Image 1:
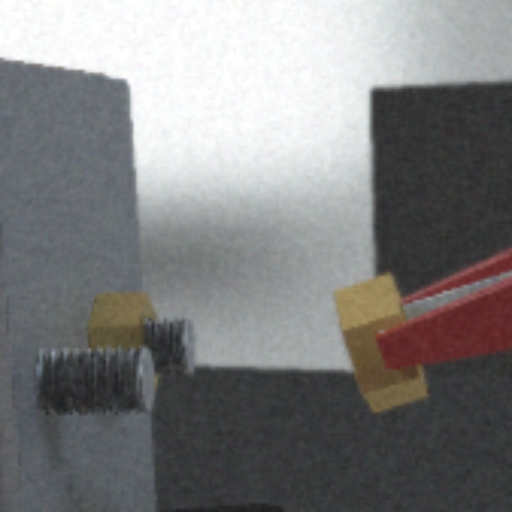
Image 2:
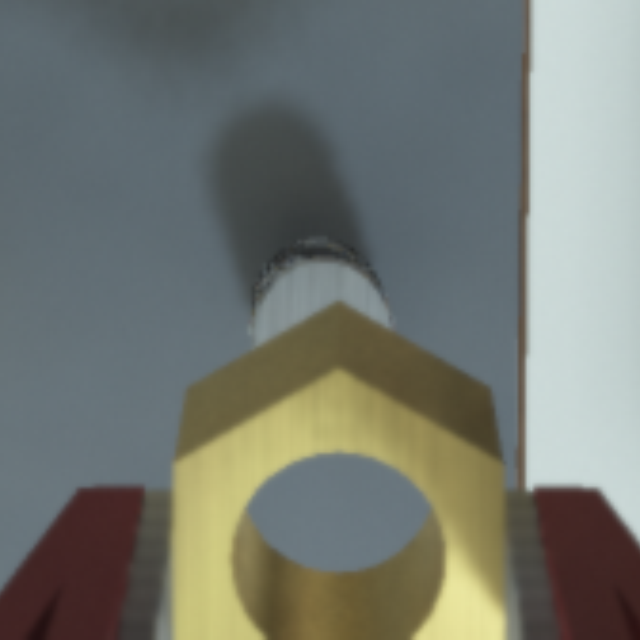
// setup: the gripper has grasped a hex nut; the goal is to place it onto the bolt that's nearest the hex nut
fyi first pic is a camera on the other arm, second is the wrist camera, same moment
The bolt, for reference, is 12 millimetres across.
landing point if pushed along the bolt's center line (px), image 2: [322, 385]
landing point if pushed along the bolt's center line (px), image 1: [147, 358]
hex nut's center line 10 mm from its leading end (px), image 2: [338, 557]

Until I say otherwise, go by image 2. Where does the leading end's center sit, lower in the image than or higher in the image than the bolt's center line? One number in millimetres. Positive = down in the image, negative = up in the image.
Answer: +4

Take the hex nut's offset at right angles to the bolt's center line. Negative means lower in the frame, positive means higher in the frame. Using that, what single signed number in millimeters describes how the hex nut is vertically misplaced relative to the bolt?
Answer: -4 mm
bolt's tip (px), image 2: [323, 333]
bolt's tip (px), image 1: [148, 380]

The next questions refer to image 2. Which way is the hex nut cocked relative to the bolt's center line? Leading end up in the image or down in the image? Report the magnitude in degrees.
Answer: up, 16 degrees

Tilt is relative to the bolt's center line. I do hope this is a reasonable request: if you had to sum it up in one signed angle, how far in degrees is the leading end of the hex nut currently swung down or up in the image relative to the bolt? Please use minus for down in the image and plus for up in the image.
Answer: +16°
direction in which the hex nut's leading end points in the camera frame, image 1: [-0.95, 0.29, 0.11]
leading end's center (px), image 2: [338, 473]
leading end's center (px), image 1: [352, 353]

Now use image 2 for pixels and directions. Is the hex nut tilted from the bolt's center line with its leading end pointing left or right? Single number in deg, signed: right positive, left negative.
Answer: +2
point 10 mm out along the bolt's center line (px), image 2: [327, 350]
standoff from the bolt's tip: 36 mm
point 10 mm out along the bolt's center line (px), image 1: [205, 378]
